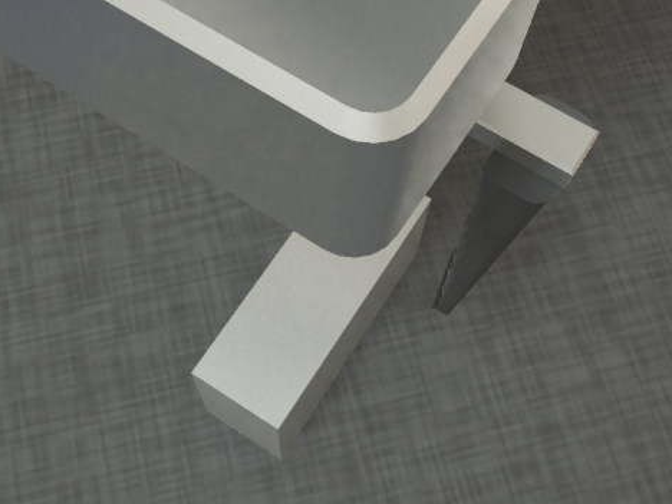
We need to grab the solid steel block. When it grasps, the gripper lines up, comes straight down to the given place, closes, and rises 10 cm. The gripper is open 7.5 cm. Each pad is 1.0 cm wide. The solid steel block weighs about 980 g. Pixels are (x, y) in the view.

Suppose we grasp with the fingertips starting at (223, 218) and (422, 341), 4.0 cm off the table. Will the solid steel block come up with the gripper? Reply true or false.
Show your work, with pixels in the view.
Way in: clear.
The fingers overlap it by 0.7 cm from their tips.
Width at the pads: 3.0 cm
Once gripped, the pads press on it head-on.
Weight: about 980 g
Center of mass: (315, 308), 0.4 cm horizontally from the middle of where it's gripped
The pads can hold that.
Answer: true
